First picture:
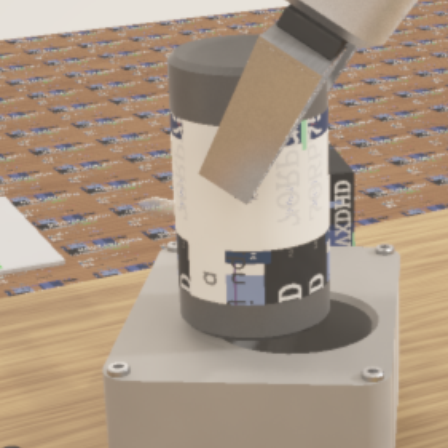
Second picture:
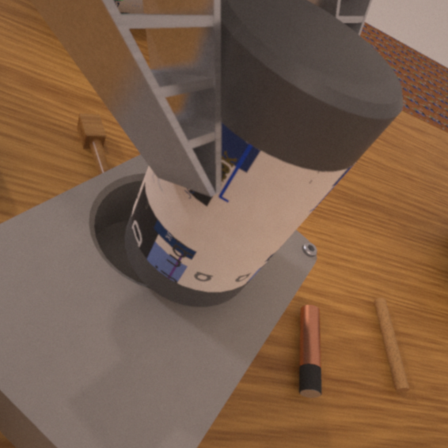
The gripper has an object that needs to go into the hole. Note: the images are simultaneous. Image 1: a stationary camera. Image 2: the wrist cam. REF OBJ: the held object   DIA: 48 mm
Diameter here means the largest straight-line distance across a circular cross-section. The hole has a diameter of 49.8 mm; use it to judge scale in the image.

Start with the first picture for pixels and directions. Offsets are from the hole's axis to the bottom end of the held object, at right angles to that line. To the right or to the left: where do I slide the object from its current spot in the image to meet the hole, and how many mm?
To the right, 13 mm

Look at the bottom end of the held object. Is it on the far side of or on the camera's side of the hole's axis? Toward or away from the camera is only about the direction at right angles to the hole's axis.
Far side

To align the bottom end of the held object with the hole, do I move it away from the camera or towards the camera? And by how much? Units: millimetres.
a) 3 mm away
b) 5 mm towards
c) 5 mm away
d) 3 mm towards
d
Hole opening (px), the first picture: (295, 319)
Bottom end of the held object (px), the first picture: (255, 313)
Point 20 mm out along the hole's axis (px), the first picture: (294, 261)
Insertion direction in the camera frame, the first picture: [0.00, 0.92, 0.40]
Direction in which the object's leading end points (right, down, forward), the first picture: [0.00, 0.92, 0.40]
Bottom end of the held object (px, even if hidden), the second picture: (190, 248)
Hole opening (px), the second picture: (165, 226)
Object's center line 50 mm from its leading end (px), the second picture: (249, 151)
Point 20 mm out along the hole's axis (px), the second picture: (182, 192)
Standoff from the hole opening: 1 mm
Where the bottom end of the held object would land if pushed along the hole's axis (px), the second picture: (189, 250)
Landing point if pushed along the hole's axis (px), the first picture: (255, 317)

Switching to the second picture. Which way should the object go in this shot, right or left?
It should go left.
